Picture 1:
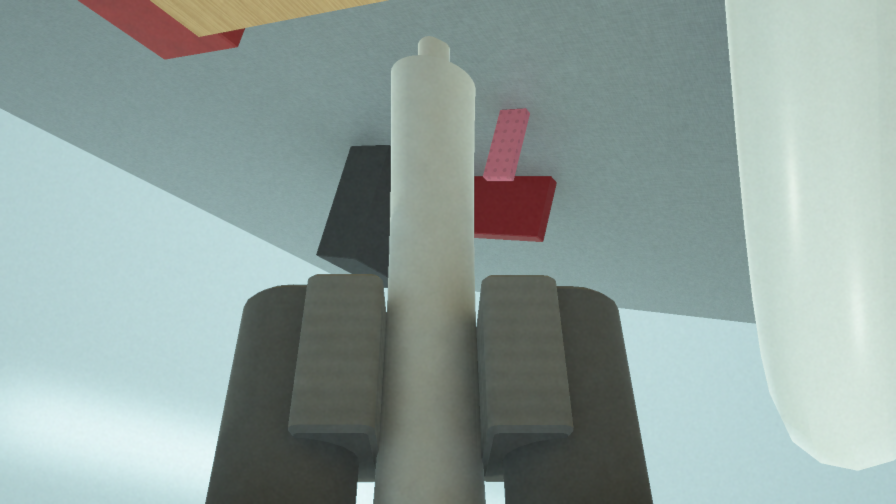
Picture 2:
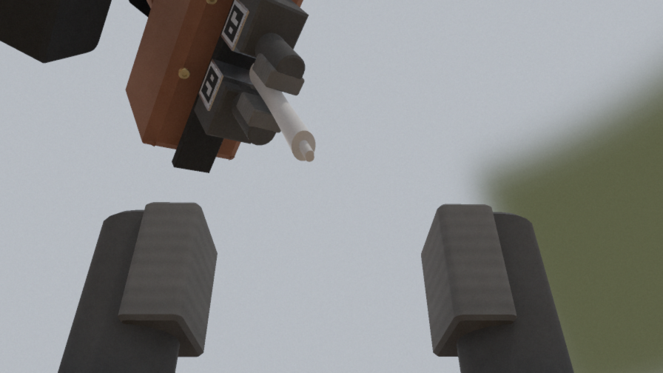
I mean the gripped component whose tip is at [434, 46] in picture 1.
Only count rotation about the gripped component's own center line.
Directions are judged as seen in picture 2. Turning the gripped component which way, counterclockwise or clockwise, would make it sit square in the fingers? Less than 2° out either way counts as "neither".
Clockwise
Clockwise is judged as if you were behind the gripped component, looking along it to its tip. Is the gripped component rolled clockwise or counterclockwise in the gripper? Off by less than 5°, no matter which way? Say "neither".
Clockwise
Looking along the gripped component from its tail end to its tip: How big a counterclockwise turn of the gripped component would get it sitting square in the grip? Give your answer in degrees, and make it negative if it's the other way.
32
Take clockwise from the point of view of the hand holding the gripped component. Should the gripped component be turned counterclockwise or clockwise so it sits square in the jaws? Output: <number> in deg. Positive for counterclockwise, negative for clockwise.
32
